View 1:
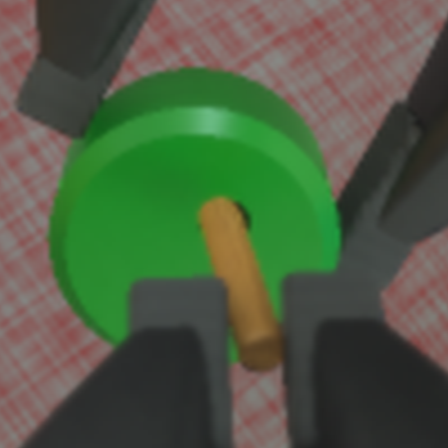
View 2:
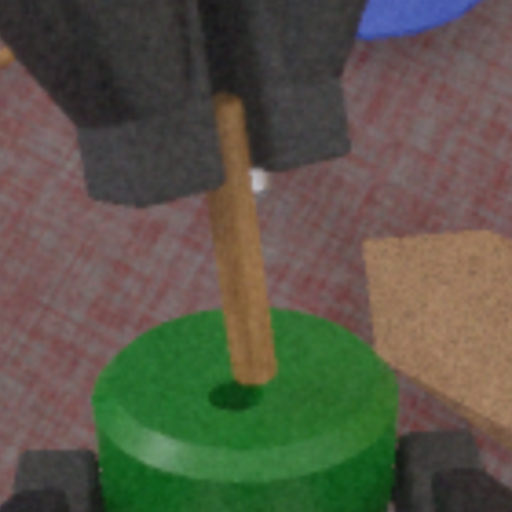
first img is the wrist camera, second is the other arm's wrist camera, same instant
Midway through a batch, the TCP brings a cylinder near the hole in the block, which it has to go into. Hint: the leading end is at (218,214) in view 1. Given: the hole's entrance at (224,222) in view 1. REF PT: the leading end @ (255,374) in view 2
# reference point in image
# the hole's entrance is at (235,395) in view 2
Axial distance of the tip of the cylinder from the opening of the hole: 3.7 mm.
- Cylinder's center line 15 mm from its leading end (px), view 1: (239,280)
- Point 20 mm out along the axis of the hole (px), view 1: (228,312)
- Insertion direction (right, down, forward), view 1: [0.01, -0.33, 0.94]
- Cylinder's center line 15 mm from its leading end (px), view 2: (236,241)
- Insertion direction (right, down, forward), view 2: [0.05, 0.89, 0.45]
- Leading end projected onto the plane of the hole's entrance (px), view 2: (255,405)
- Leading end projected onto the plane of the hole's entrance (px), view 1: (218,200)

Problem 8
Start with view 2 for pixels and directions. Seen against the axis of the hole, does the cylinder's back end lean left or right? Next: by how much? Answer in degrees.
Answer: 6 degrees left

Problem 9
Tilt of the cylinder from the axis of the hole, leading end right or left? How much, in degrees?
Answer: 6 degrees right

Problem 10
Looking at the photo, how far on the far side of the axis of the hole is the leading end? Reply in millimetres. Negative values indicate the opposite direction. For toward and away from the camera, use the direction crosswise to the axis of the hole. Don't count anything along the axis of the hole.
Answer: -2

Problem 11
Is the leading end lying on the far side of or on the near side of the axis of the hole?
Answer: Near side
